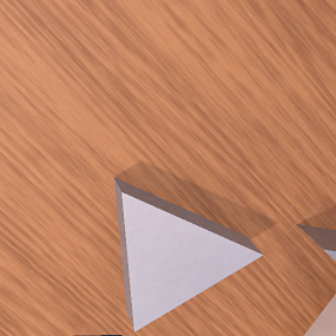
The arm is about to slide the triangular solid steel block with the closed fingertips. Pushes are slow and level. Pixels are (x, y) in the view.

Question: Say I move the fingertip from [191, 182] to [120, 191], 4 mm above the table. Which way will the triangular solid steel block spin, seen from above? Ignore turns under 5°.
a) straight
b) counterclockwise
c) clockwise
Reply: b
